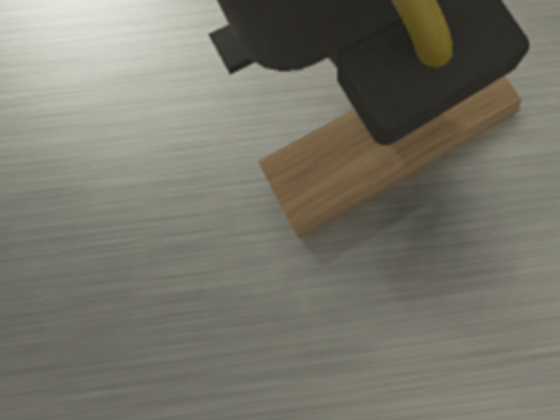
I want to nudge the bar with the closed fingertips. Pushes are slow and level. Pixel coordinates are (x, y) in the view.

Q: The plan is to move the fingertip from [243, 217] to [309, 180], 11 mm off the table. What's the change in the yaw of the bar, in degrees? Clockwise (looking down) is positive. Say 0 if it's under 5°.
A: 0
